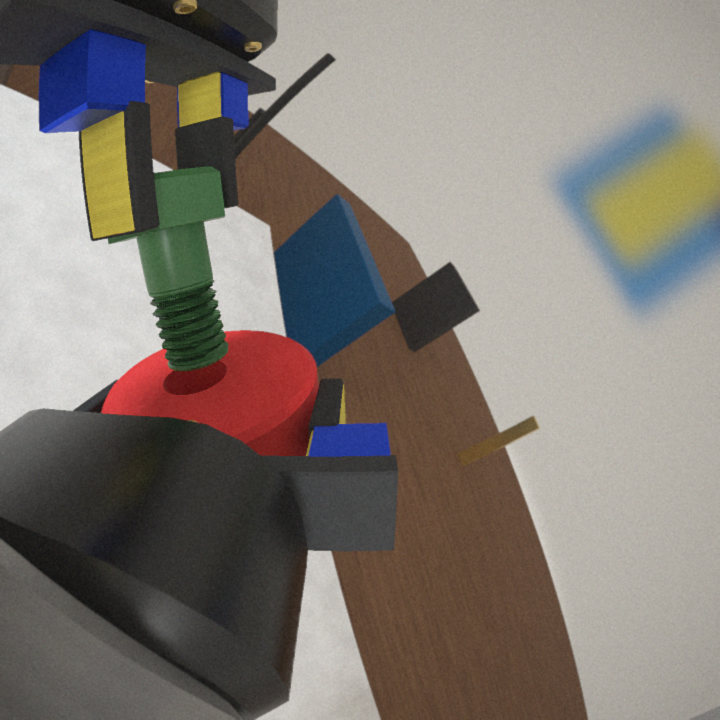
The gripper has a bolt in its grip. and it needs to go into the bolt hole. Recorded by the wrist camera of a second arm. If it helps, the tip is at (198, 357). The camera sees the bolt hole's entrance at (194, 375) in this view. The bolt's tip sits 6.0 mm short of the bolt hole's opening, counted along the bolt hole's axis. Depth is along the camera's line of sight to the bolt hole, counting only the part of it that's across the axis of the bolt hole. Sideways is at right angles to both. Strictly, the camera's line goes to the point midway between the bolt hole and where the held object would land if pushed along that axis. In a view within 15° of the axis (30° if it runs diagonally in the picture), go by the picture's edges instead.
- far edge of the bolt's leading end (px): (195, 348)
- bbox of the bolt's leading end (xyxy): [170, 345, 227, 371]
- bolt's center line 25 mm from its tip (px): (178, 275)
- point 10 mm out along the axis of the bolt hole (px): (186, 346)
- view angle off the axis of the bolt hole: 63.3 deg
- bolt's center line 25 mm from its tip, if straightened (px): (179, 276)
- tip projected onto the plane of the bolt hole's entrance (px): (203, 375)

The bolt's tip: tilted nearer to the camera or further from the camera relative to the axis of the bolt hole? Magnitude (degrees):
4.8 deg nearer

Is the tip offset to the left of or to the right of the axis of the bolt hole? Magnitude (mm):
3 mm right
